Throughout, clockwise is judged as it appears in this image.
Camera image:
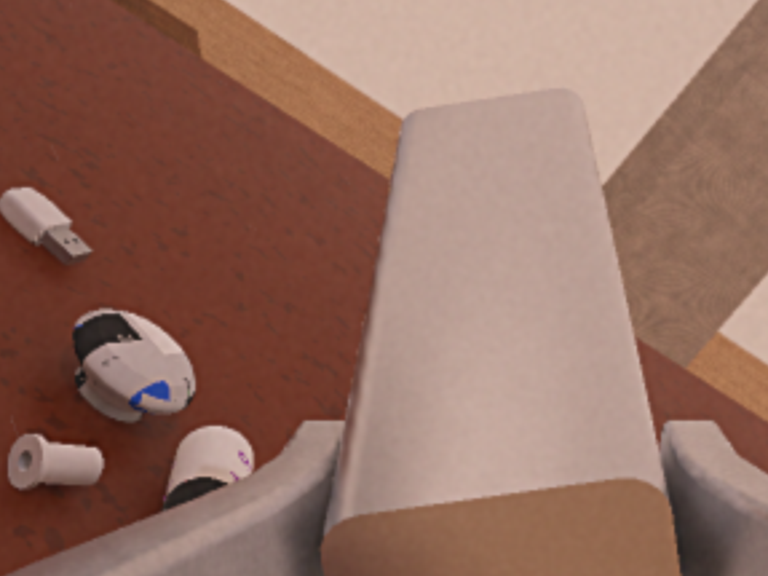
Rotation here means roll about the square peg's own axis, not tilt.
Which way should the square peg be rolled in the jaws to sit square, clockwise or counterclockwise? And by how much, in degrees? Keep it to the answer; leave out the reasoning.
clockwise, 9°

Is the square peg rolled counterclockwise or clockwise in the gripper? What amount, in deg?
counterclockwise, 9°

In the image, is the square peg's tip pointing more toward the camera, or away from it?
away
